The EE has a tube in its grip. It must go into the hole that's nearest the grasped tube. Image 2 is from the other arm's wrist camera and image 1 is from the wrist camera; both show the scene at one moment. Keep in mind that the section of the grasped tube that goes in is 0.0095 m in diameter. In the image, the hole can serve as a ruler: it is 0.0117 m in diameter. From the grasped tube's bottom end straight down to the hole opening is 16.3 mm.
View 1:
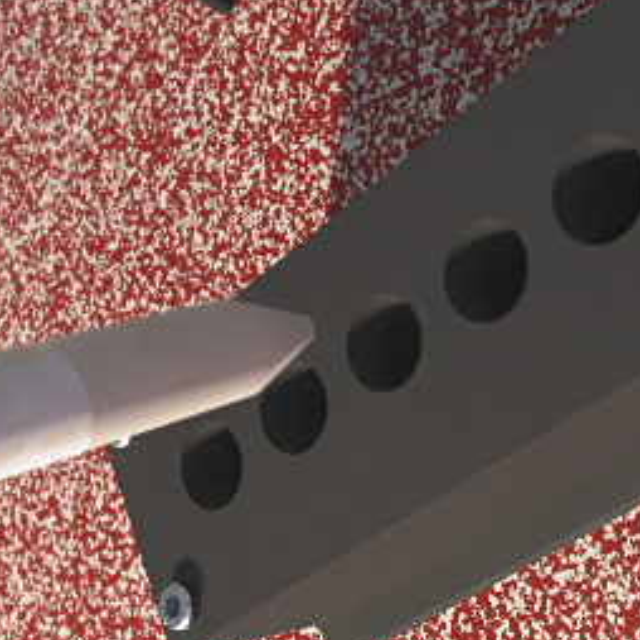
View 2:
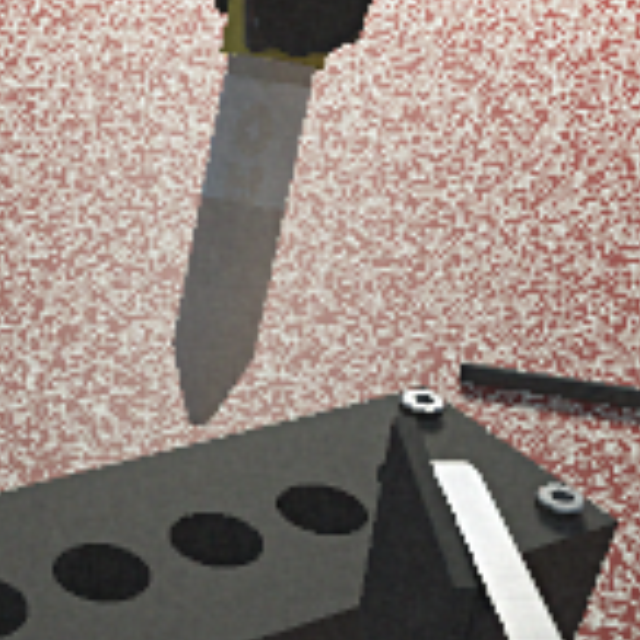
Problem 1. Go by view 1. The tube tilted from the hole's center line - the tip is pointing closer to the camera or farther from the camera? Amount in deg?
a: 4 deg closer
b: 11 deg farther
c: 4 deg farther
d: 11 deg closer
a
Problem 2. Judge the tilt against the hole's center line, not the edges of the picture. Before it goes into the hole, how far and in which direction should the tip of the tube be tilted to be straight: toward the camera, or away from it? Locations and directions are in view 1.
4° away from the camera
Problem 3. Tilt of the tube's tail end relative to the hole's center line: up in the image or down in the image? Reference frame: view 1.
Down
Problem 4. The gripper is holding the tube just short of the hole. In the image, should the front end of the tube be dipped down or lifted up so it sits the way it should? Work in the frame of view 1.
down
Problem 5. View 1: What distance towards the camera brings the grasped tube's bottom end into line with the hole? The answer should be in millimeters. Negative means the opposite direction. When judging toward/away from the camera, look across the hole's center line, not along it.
-4.5
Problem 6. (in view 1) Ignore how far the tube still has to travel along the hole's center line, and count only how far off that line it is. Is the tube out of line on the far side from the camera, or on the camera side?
On the camera side, 4.5 mm.
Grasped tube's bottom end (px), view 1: (307, 327)
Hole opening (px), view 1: (383, 343)
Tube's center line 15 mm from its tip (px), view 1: (172, 365)
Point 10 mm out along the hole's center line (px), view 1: (320, 336)
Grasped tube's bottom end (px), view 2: (197, 424)
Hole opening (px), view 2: (216, 539)
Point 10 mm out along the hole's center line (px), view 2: (228, 470)
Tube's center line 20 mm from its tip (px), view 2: (233, 250)
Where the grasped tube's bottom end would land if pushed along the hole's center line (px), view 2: (179, 538)
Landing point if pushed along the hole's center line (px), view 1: (413, 340)
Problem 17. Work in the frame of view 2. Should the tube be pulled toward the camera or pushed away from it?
pushed
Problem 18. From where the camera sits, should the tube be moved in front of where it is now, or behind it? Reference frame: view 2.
behind
